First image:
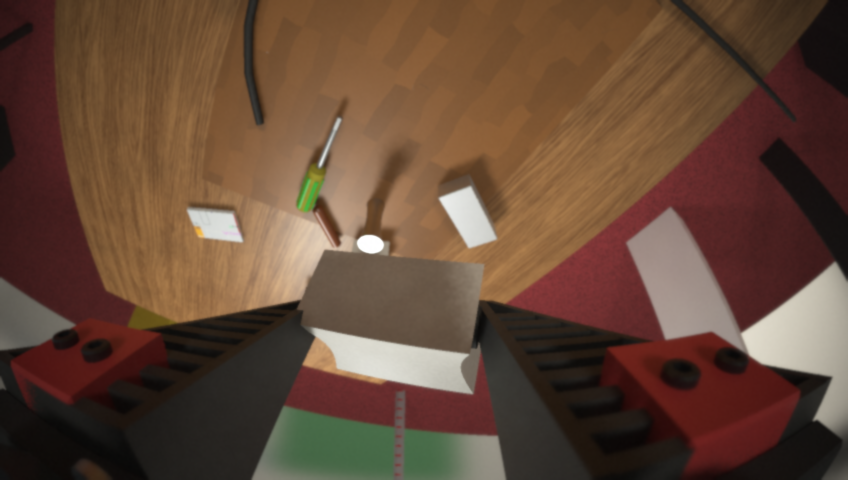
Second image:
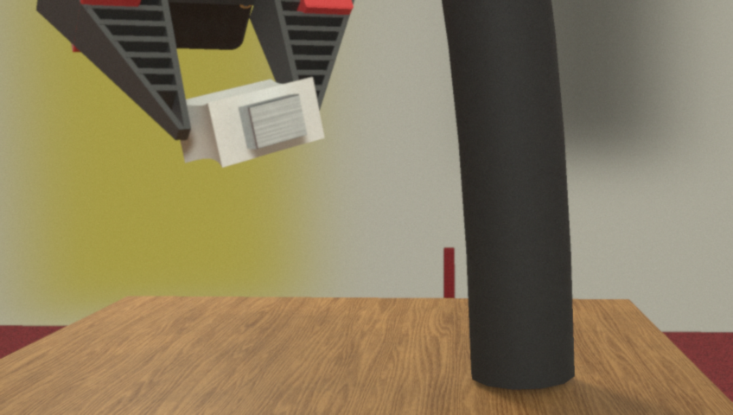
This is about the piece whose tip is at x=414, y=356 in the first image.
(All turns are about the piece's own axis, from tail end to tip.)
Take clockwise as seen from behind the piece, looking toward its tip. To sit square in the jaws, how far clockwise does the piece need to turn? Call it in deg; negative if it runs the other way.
-12
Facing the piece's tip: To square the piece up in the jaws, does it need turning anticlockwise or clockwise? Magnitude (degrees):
Clockwise, 12 deg
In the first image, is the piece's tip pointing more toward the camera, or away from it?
Away
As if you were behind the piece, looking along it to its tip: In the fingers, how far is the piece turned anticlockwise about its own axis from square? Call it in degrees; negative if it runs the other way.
-12
